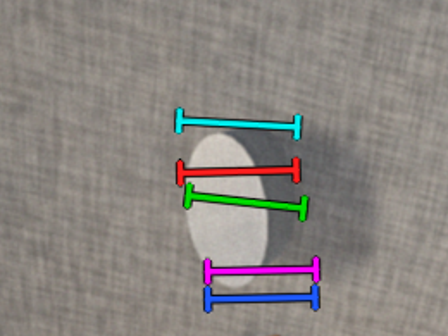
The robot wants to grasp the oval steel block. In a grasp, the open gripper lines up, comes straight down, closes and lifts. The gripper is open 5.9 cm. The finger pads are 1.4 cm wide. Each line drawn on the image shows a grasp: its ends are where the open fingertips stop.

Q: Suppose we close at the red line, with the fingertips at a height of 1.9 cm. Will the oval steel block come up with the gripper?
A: Yes.
